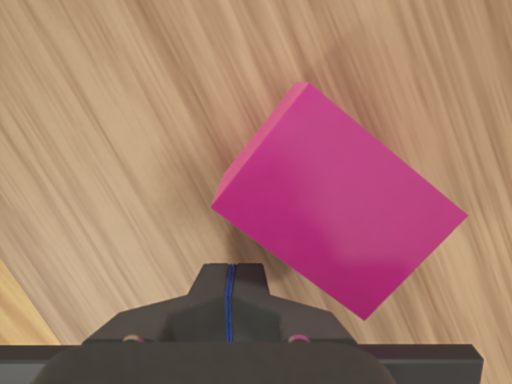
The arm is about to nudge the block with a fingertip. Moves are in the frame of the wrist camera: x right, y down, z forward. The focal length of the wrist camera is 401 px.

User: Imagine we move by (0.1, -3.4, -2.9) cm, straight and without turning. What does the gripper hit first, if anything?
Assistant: The block

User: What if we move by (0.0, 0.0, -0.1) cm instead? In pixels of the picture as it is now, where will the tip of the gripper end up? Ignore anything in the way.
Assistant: (233, 290)

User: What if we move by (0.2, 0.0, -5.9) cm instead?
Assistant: (227, 366)

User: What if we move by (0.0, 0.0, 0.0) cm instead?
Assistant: (234, 289)

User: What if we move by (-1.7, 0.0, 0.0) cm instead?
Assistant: (183, 289)
